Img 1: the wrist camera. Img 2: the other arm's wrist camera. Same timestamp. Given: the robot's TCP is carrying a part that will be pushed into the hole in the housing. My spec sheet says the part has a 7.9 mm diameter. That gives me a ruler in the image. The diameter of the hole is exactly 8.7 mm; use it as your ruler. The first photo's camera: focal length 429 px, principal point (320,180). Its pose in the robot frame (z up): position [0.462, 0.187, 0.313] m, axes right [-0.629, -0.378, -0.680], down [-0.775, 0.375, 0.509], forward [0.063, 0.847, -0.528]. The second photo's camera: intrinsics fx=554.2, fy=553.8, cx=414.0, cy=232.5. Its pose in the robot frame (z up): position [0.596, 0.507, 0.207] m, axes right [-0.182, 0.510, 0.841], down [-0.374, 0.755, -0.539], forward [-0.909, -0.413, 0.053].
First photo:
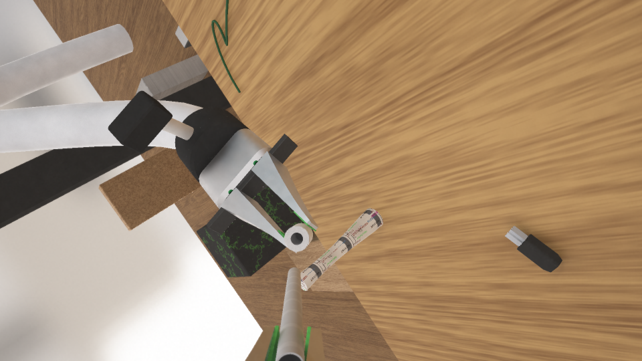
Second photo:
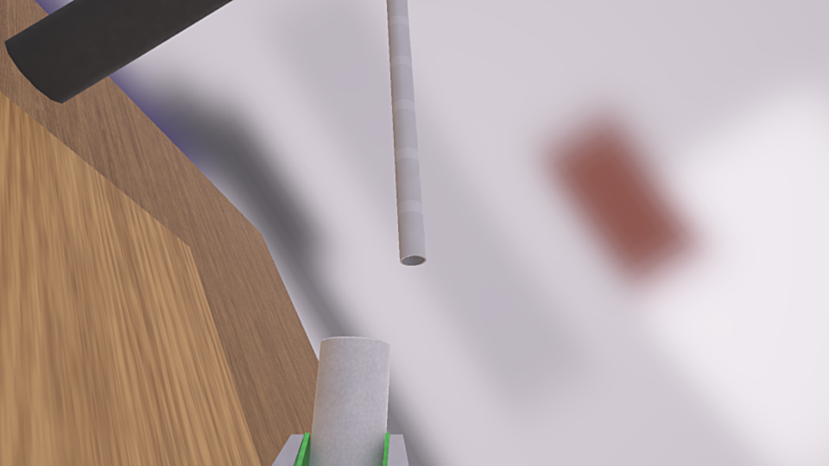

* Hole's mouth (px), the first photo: (296,238)
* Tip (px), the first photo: (294,273)
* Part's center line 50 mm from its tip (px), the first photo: (293,288)
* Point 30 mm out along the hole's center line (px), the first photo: (291,243)
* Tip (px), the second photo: (413,260)
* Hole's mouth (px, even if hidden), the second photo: (356,343)
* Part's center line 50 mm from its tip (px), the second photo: (404,123)
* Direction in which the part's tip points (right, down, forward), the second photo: [0.06, 0.90, -0.44]
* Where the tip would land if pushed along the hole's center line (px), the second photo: (409,354)
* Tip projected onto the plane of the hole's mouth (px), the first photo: (299,266)
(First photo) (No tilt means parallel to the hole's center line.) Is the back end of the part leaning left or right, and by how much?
Right, 6°
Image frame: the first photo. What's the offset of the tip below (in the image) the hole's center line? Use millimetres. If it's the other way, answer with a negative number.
19
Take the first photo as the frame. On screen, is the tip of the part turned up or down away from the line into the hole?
down
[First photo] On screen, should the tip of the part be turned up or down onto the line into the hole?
up
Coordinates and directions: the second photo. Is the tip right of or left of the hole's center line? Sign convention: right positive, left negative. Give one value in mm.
14
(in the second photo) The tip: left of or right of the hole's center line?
Right
